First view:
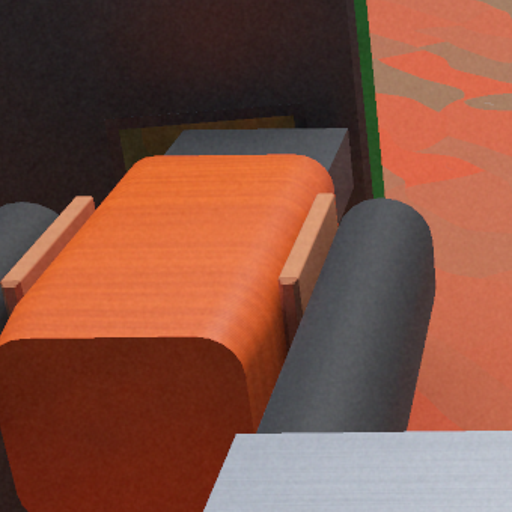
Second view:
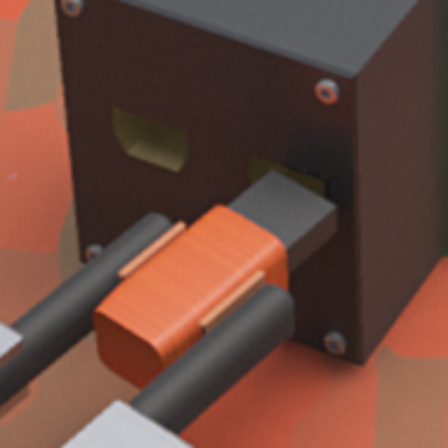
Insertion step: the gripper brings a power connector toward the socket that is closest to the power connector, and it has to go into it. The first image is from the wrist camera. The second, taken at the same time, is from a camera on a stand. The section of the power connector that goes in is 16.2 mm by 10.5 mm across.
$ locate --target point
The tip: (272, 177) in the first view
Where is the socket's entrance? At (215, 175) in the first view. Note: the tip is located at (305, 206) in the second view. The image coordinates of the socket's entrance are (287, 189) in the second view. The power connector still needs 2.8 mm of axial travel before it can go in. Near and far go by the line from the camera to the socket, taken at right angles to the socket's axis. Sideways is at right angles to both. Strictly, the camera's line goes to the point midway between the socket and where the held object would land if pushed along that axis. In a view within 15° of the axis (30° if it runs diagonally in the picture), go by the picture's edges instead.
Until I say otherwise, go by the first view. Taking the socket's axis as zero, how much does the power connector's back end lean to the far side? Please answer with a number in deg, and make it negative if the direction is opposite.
3.4
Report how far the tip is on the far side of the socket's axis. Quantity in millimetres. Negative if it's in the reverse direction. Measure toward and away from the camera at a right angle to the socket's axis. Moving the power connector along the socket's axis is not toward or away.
-1.3
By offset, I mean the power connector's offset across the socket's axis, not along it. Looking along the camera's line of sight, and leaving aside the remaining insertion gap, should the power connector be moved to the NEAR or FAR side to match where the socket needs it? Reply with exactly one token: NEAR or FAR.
FAR
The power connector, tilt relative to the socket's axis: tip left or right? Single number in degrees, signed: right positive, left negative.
11.3
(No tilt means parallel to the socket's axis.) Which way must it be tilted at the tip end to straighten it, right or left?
left
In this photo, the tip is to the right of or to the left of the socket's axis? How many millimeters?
5.6 mm right
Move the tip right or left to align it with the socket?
Left
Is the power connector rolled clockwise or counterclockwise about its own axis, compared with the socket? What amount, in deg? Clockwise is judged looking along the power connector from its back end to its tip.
0.5° clockwise
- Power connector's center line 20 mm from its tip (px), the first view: (224, 264)
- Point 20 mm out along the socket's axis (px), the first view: (205, 253)
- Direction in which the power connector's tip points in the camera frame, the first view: [-0.01, -0.45, 0.89]
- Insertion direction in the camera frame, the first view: [-0.21, -0.42, 0.88]
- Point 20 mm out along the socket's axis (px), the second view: (231, 256)
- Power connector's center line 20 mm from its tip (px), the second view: (233, 268)
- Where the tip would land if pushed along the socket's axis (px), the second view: (313, 197)
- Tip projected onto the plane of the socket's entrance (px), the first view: (272, 168)
